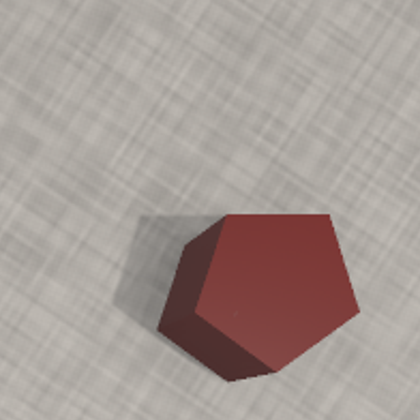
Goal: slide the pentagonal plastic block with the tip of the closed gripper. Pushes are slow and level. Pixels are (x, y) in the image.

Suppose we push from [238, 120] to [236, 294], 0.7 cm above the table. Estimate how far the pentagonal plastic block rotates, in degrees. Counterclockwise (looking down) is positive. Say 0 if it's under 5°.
0
